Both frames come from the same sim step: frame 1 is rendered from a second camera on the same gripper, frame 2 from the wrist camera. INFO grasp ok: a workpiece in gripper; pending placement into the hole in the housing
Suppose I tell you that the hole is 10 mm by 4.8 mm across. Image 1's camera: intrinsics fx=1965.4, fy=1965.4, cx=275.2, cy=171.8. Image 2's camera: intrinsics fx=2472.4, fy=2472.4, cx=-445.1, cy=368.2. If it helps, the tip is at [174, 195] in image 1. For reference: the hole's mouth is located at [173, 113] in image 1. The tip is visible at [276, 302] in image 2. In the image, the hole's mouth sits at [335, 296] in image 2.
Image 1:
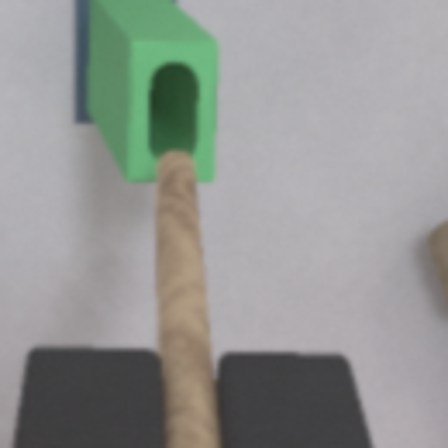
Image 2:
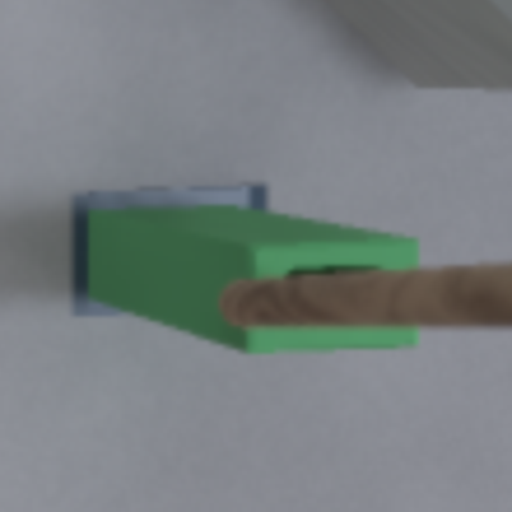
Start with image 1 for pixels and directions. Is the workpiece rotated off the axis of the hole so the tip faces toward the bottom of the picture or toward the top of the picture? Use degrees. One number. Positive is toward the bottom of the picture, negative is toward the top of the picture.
-4

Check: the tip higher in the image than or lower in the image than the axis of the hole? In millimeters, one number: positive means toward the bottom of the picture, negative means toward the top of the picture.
7

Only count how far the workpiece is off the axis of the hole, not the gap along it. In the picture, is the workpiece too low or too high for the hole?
It's too low in the picture.
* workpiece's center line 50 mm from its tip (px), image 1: [185, 404]
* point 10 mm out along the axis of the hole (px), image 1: [188, 132]
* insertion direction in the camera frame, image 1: [-0.18, -0.20, 0.96]
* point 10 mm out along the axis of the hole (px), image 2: [389, 310]
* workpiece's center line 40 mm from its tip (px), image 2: [477, 296]
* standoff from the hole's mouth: 5 mm
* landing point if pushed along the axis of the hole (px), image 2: [250, 295]
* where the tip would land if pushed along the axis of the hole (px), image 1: [167, 183]

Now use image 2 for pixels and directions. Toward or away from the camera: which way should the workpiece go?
Away from the camera
